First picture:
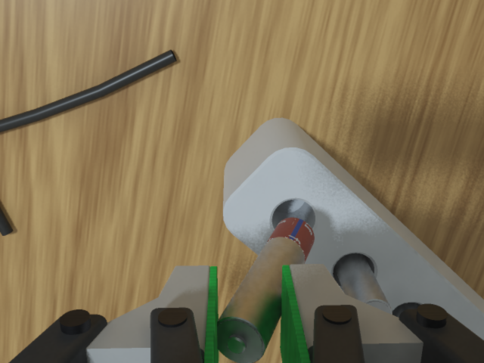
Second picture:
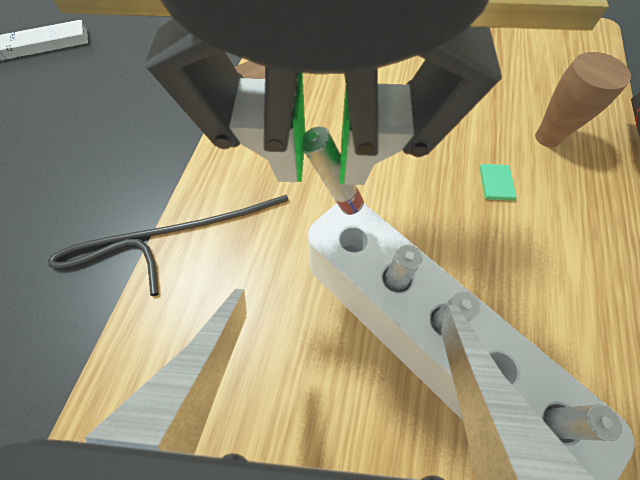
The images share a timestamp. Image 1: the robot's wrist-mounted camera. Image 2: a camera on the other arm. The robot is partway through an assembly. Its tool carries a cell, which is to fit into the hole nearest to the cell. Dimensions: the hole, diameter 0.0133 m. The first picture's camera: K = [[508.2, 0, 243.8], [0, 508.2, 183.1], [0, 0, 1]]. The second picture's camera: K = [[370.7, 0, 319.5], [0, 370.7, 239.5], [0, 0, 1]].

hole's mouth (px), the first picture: [294, 220]
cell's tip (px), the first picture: [294, 235]
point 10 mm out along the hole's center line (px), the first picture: [298, 235]
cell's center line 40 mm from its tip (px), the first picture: [244, 328]
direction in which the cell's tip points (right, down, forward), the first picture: [0.33, -0.36, 0.87]
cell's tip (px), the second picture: [352, 204]
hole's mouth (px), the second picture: [353, 238]
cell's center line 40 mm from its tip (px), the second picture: [318, 146]
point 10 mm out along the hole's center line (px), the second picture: [355, 228]
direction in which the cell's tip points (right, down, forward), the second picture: [0.35, 0.41, 0.84]
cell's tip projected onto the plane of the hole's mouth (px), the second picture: [348, 228]
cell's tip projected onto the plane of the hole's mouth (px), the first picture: [286, 203]

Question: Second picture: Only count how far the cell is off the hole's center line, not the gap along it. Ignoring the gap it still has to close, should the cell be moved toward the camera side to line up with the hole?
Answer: Yes

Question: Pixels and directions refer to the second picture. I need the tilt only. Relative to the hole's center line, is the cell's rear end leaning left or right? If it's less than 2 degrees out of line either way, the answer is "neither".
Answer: left

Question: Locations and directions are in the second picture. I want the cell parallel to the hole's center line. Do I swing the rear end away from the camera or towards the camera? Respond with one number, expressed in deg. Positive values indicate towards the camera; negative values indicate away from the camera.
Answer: -5

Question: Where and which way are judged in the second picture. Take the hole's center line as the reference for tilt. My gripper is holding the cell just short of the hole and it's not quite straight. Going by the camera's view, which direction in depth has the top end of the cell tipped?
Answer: Toward the camera
